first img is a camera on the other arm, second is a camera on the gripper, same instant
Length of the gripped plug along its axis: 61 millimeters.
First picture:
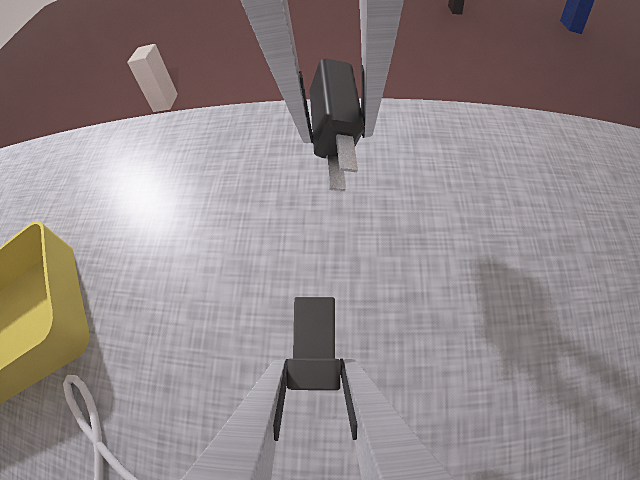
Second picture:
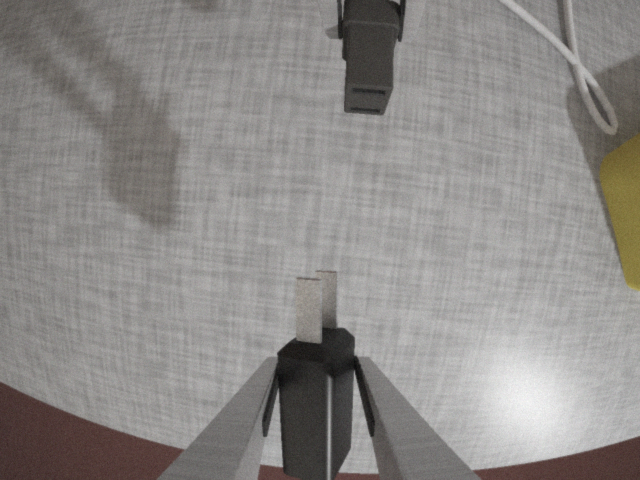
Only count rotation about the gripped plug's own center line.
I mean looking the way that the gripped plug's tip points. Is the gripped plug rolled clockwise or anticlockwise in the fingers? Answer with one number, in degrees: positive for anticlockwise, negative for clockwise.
21
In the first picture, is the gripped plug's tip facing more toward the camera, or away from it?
Toward
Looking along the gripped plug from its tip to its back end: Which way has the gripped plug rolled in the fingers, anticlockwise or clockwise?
Clockwise
